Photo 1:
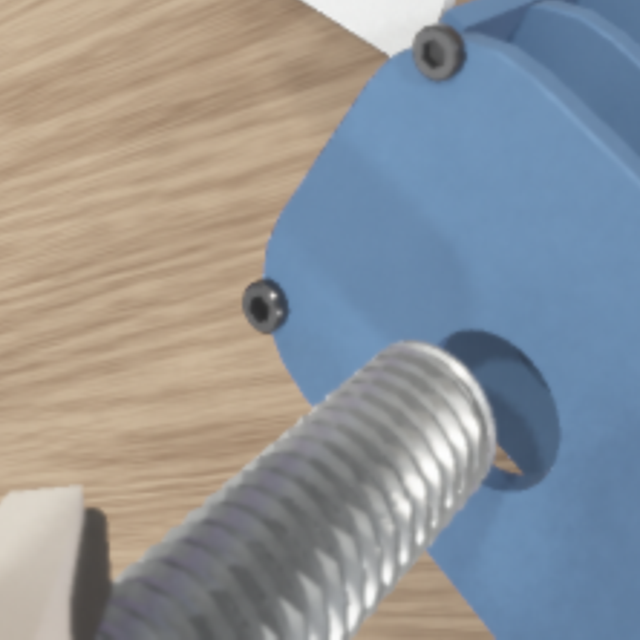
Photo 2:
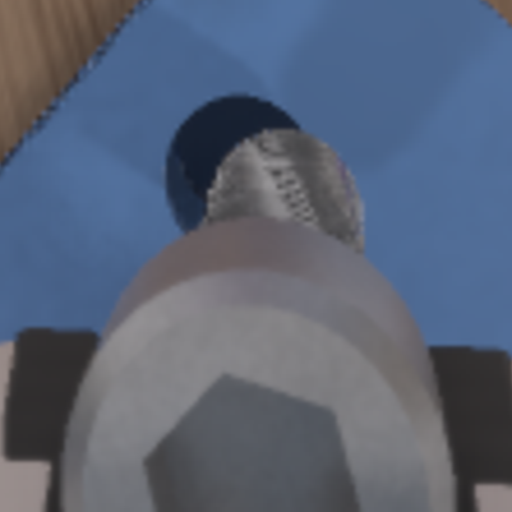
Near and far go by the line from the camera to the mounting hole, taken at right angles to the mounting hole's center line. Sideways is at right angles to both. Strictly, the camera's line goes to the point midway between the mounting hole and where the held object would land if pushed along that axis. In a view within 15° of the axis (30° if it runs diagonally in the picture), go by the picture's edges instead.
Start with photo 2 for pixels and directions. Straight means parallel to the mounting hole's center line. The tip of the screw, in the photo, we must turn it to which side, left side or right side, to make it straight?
left

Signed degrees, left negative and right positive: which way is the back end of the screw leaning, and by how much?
-3°

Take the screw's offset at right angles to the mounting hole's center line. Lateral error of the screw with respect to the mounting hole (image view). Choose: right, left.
Right

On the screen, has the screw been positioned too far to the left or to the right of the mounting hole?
It has been positioned too far to the right.

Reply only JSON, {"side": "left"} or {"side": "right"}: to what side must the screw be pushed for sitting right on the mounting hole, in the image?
{"side": "left"}
